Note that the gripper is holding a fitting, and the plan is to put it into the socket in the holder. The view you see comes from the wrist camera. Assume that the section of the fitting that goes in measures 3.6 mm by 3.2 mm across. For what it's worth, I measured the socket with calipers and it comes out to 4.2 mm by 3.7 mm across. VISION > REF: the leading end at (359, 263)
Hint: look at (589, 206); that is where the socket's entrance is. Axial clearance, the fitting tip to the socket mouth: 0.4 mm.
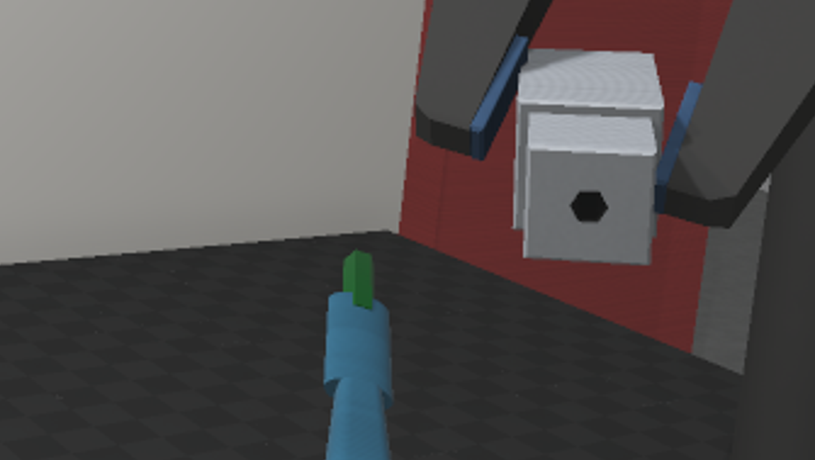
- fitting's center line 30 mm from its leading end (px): (358, 398)
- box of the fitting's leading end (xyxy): [344, 249, 374, 277]
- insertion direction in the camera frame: [0.14, -0.24, 0.96]
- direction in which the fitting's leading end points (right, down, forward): [0.01, -0.25, 0.97]
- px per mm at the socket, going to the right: 9.3
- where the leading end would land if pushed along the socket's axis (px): (359, 262)
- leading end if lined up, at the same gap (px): (589, 208)

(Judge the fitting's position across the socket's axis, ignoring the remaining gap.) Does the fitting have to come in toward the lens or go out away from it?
in

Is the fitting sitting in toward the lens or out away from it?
out

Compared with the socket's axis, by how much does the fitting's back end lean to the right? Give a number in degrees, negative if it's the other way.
8

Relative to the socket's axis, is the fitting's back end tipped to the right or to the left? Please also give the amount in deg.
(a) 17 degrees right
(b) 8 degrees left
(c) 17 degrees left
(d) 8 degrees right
d

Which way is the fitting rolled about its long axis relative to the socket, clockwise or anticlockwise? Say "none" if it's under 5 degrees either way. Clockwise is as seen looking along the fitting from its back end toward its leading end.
clockwise

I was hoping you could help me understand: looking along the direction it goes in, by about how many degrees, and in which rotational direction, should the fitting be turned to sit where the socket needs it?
18° counterclockwise

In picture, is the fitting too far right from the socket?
No

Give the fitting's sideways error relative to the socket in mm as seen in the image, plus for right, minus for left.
-24.1 mm
